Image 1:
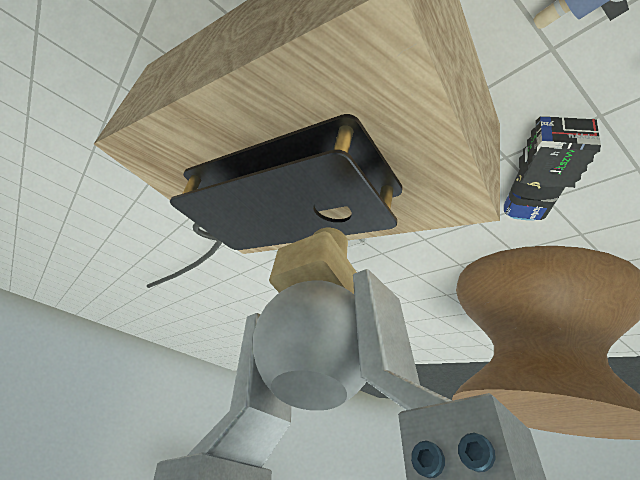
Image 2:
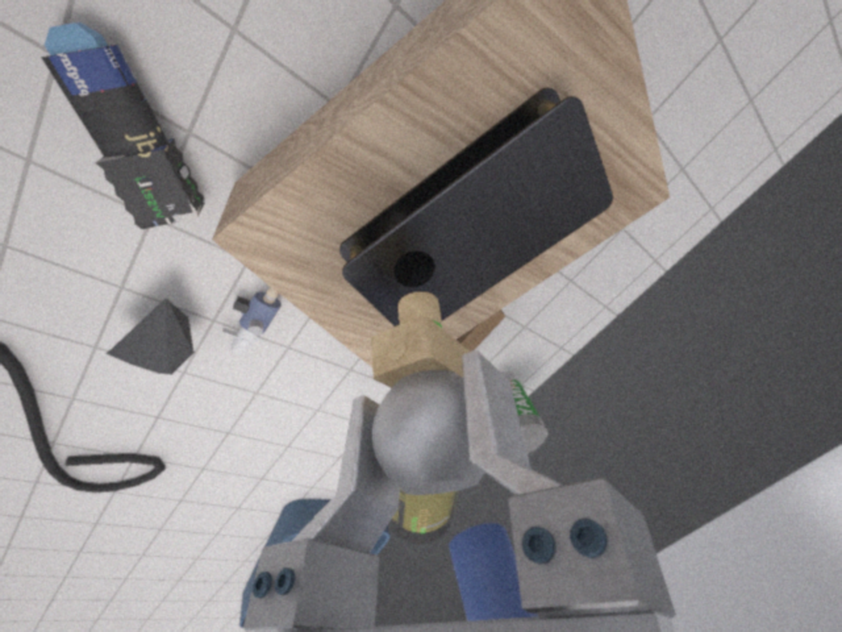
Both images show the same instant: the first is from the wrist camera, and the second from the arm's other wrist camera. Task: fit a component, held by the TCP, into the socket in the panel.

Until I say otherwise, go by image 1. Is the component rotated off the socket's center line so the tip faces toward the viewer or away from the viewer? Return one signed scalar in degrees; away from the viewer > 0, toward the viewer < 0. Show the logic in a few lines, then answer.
If it were straight, the component would be seen about 61° from end-on
It's seen about 41° from end-on
Its back end leans 61 - 41 = 20° toward the viewer, so its tip points away from the viewer
So: 20
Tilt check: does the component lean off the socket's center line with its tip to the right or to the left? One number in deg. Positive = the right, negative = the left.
-4
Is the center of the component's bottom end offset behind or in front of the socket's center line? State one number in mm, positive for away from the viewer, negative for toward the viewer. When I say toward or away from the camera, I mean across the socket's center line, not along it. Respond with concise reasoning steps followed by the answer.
Image 1: tip at x=329, y=241, socket at x=332, y=211
Image 2: tip at x=418, y=303, socket at x=414, y=269
Let g be the gap along the axis, d the offset away from image 1's camera, and s the offset to the right in image 1
s ≈ 1.6 mm
In image 1 it looks 10.4 mm out along the axis: 0.84 g + 0.55 d = 10.4
In image 2 it looks 10.5 mm out along the axis: 0.54 g - 0.77 d - 0.33 s = 10.5
Solving: g = 14.9 mm, d = -3.9 mm
So: -3.9
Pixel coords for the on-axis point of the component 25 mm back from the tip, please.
x=322, y=294
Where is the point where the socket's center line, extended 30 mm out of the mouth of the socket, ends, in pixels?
x=314, y=282
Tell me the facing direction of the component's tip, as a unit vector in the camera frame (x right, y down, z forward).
[0.11, -0.64, 0.76]
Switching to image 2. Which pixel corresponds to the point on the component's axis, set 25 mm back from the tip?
x=427, y=373
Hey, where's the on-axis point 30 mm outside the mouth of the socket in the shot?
x=435, y=321
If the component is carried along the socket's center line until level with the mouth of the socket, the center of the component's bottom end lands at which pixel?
x=409, y=279
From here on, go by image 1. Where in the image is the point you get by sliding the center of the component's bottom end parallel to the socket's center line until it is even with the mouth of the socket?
x=337, y=207
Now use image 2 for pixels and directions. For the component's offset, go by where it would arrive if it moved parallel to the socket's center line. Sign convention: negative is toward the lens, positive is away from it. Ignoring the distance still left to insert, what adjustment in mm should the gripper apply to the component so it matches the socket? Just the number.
-2.9
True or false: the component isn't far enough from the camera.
False
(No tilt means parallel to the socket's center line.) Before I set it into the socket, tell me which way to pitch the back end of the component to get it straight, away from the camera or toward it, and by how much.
Toward the camera by 18°
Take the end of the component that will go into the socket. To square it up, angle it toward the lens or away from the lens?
Away from the lens
